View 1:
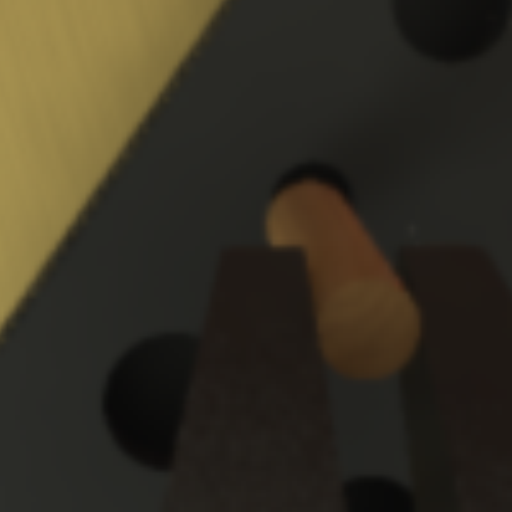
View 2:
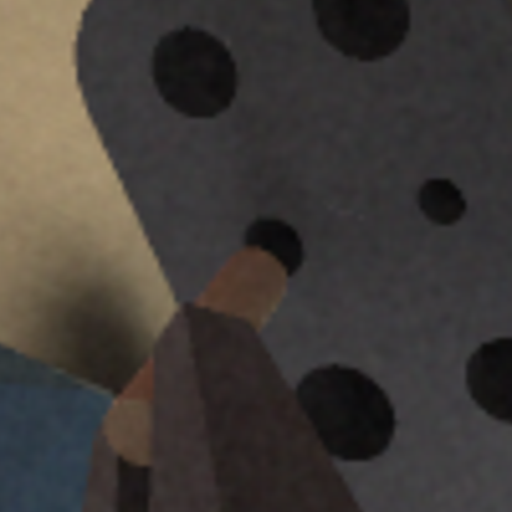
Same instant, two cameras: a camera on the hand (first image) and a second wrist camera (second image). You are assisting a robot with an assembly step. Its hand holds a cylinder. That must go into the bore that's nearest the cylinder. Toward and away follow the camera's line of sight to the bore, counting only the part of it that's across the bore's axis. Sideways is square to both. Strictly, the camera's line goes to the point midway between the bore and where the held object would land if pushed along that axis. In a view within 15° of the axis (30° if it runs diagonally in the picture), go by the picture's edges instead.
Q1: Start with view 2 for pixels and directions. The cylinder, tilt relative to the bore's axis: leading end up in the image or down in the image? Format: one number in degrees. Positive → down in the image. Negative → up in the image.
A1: -4

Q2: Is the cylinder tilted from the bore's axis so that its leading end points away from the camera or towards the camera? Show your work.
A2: If it were straight, the cylinder would be seen about 36° from end-on
It's seen about 33° from end-on
Its rear end leans 36 - 33 = 3° towards the camera, so its leading end points away from the camera
Final answer: away
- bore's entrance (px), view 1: (313, 204)
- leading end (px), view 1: (308, 223)
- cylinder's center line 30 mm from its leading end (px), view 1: (354, 304)
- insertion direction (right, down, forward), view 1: [0.04, -0.13, 0.99]
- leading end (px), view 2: (256, 278)
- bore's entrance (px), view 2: (272, 248)
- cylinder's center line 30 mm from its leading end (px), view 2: (166, 397)
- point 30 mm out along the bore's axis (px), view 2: (165, 354)
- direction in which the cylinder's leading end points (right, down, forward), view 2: [0.50, -0.46, 0.74]
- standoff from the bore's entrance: 6.1 mm
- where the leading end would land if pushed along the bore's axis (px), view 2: (275, 258)
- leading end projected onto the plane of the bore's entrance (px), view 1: (303, 215)
